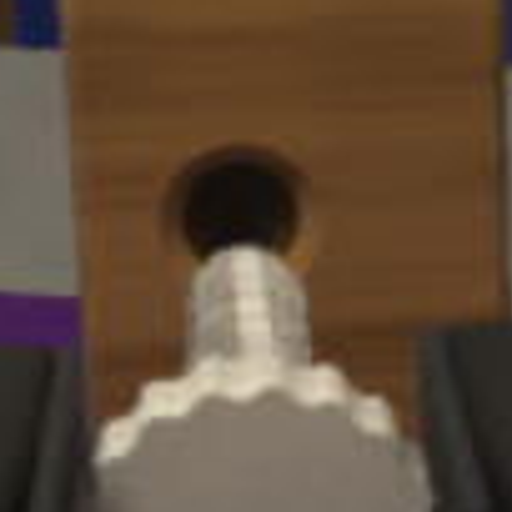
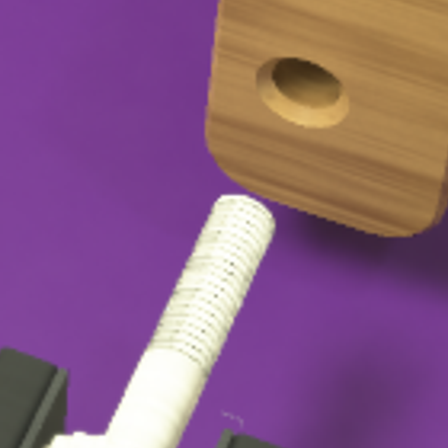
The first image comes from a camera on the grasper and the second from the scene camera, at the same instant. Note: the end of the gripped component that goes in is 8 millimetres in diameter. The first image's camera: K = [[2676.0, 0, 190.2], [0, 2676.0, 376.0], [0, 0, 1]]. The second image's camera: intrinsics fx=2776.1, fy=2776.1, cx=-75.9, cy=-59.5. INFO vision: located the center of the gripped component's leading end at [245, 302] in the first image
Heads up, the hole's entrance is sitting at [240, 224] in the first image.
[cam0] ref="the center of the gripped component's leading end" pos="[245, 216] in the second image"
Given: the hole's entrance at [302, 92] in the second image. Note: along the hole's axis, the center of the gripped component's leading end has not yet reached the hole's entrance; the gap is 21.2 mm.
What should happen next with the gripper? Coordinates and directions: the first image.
It's lined up and straight, so guide it straight in.
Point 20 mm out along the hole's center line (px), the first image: [245, 297]
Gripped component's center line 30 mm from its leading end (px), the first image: [252, 452]
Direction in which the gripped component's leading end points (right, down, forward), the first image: [0.01, -0.31, 0.95]
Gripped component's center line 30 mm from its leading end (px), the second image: [155, 409]
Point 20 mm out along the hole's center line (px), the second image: [248, 208]
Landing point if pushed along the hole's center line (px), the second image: [302, 92]
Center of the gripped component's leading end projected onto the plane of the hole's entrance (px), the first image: [240, 223]
